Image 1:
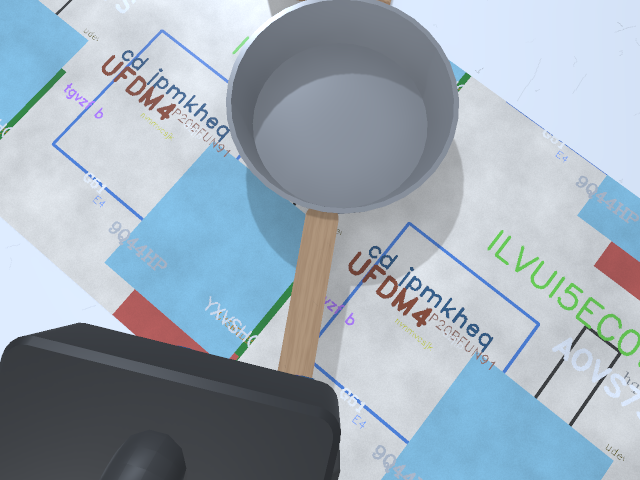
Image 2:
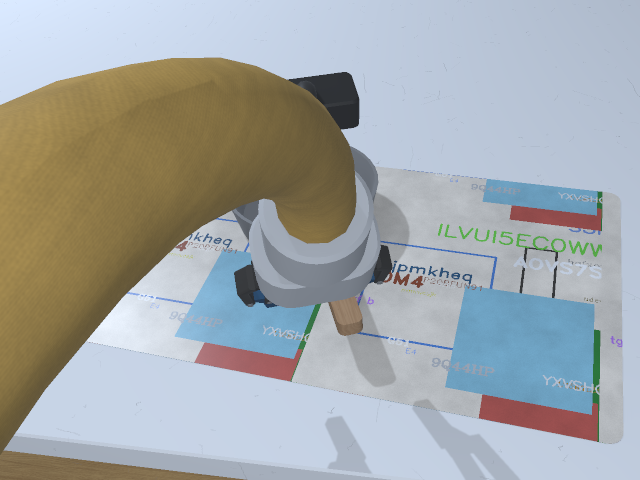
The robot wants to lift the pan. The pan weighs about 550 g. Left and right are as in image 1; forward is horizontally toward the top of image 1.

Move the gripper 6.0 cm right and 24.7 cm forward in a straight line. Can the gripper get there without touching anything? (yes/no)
yes
